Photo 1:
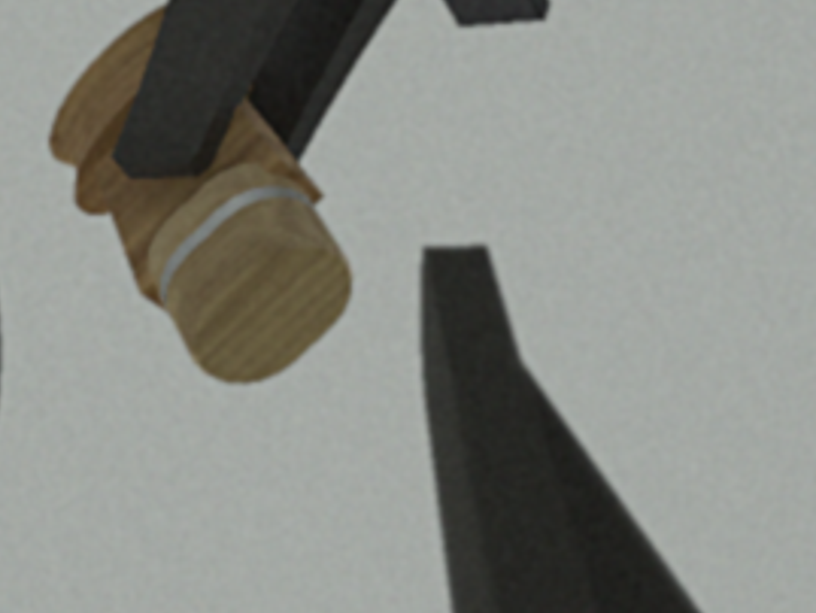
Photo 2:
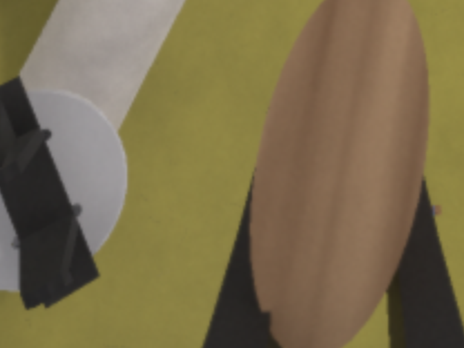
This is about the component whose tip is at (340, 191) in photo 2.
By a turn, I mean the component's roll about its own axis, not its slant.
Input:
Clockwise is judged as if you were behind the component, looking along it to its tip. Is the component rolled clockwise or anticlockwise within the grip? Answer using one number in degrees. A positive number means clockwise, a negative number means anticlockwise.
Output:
+11

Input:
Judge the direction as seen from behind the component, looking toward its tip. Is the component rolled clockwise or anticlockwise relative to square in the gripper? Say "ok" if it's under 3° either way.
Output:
Clockwise

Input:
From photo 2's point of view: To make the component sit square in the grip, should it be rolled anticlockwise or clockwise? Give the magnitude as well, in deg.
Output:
Anticlockwise, 11°

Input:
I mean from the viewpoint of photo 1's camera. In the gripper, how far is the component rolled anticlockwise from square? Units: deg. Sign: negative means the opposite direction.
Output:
+11
